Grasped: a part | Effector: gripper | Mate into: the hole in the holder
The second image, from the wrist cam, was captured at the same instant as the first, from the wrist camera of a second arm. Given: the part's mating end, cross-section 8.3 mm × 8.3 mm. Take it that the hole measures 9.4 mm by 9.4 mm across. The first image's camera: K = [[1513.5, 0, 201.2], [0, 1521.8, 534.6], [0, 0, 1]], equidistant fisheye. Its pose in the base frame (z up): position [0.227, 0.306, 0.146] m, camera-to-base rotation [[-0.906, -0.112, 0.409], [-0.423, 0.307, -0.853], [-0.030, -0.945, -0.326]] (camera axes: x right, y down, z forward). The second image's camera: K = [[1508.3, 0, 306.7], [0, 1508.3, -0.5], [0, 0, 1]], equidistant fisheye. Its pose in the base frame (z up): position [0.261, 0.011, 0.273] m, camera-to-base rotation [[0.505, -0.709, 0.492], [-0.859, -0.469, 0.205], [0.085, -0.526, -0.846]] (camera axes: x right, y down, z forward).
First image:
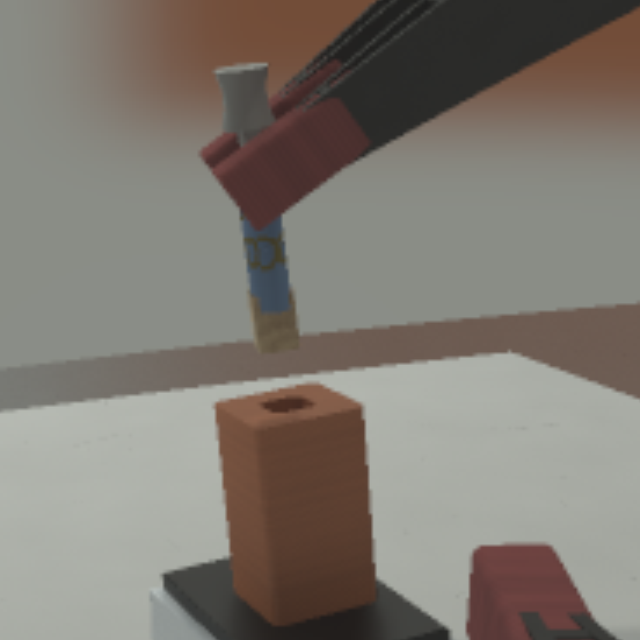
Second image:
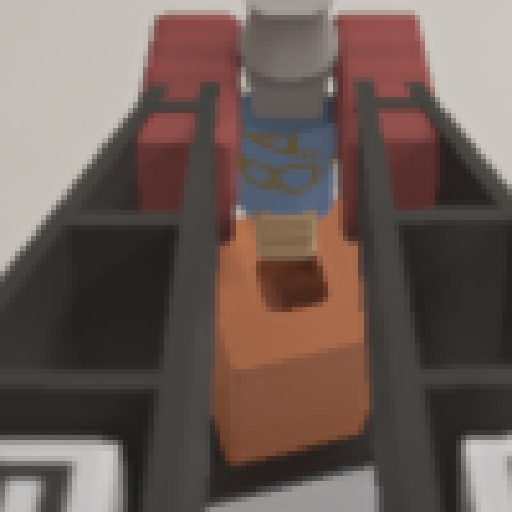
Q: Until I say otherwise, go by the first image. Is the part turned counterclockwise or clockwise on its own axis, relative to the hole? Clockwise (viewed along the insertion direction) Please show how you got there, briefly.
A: Across its tip, its midline runs from [257, 349] to [297, 343]
Matched to the hole, that would run from [258, 350] to [295, 341]
So it's rolled about 15° clockwise
=> clockwise
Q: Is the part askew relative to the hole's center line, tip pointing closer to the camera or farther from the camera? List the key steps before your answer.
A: If it were straight, the part would be seen about 76° from end-on
It's seen about 73° from end-on
Its tail end leans 76 - 73 = 3° closer to the camera, so its tip points farther from the camera
=> farther
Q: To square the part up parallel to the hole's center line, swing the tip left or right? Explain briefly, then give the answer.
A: Tip at [277, 346]
50 mm back along its center line: [244, 90]
If it were straight, that would be at [251, 88]
The difference has a component of 7.8 px left
At about 5.38 px/mm, that's 7.8 / 5.38 = 1.4 mm
Its tail end leans asin(1.4 / 50) = 2° that way, so its tip points right
=> left
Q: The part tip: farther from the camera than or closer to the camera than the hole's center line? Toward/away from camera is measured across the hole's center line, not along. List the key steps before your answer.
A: The first image: tip at [277, 346], hole at [287, 404]
The second image: tip at [285, 232], hole at [291, 279]
Let g be the gap along the axis, d the offset away from the first image's camera, and s the offset to the right in the first image
s ≈ -0.9 mm
In the first image it looks 11.4 mm out along the axis: 0.96 g + 0.28 d = 11.4
In the second image it looks -1.6 mm across the axis (right is positive): 1.0 d - 0.01 s = -1.6
Solving: g = 12.3 mm, d = -1.6 mm
=> closer
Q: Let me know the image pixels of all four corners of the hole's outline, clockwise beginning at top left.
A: [256, 403], [299, 394], [319, 405], [275, 414]
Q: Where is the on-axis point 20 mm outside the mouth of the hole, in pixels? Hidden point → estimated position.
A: [278, 305]
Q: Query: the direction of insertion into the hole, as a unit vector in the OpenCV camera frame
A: [0.11, 0.93, 0.35]
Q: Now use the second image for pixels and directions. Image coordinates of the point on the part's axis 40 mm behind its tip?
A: [287, 58]
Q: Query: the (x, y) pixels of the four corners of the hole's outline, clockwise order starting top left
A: [250, 258], [314, 244], [332, 301], [268, 316]
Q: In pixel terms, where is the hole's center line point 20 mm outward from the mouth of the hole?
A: [299, 213]
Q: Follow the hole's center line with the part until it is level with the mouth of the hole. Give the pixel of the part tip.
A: [281, 272]
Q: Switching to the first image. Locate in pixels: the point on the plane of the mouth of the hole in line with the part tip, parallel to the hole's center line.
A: [283, 407]
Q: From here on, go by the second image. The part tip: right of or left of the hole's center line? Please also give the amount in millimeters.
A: left, 1.6 mm
